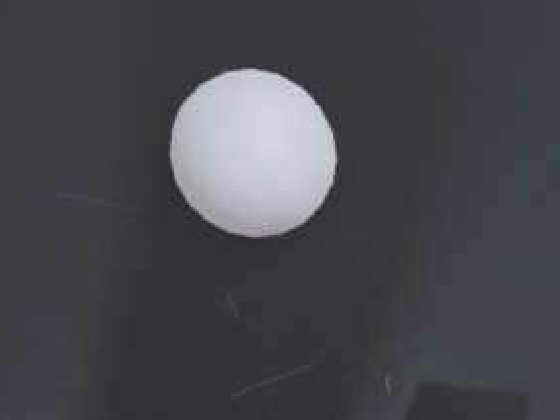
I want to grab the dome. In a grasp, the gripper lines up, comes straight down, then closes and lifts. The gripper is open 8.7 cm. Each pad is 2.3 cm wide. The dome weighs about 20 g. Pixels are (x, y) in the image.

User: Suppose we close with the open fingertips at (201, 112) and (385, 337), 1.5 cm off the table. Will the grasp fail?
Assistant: Yes.
